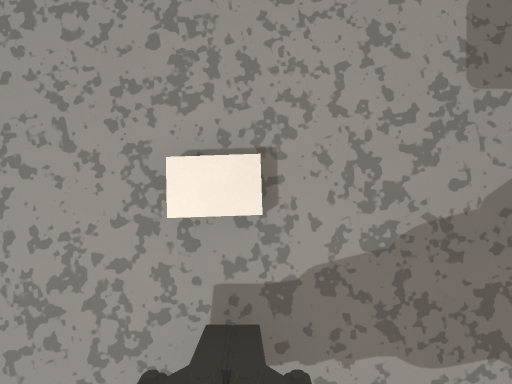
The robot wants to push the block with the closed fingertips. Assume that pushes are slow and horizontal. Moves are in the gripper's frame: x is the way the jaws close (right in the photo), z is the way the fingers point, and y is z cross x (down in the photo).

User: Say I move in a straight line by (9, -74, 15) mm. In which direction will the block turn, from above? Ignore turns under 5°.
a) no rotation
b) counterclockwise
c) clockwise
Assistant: b

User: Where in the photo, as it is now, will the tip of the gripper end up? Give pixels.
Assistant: (256, 159)

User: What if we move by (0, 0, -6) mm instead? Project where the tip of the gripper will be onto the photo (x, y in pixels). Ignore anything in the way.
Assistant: (231, 359)
